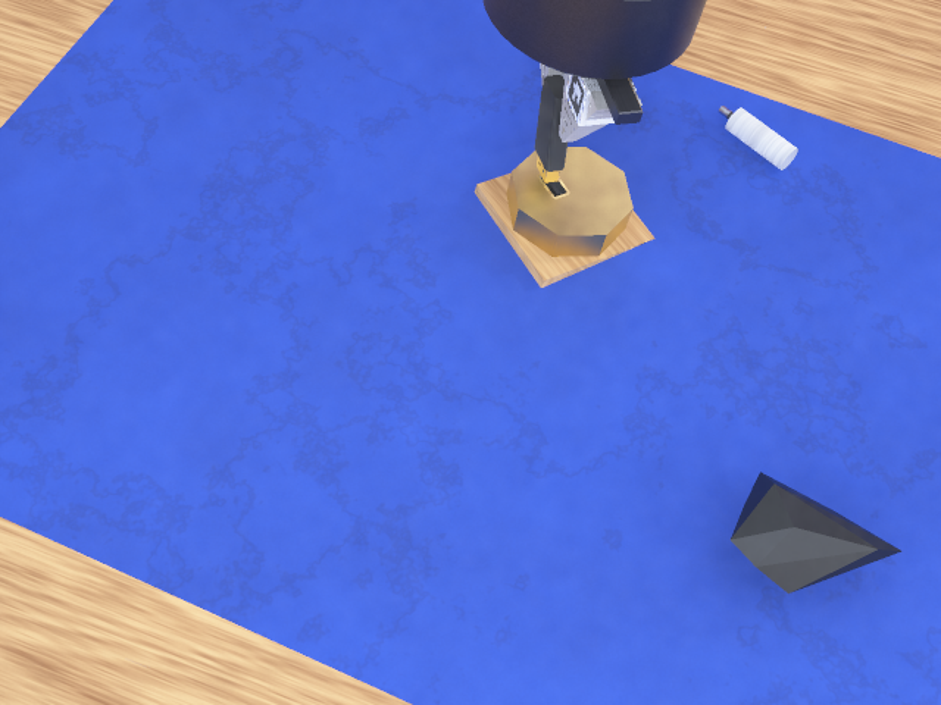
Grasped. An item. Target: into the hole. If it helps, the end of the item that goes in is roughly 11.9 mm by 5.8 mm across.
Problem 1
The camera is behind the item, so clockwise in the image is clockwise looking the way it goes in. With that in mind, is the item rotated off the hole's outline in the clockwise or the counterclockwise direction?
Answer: It's rotated off in the clockwise direction.

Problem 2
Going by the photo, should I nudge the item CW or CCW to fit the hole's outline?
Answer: Nudge it 14.9° CCW.

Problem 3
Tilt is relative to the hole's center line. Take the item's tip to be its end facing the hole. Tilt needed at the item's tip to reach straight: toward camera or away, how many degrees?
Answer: Away, 6.7°

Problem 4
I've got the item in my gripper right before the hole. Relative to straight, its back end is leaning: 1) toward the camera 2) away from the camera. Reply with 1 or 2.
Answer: 2

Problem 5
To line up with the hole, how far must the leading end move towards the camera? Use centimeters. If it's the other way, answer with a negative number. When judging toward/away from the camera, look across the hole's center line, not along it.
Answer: 0.14

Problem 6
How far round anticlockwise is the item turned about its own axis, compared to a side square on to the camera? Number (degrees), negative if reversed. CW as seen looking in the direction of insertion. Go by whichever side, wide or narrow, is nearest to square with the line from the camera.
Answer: 22.8

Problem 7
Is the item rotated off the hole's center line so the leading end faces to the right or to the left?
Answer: Right

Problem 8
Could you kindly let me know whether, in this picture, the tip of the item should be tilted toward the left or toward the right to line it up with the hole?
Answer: The tip should be tilted toward the left.
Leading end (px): (547, 173)
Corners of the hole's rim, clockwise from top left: (539, 176), (552, 172), (567, 192), (554, 197)
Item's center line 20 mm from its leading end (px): (552, 134)
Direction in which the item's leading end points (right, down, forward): [-0.06, 0.67, 0.74]
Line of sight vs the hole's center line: 43.6°
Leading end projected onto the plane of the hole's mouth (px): (545, 179)
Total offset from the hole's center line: 0.41 cm
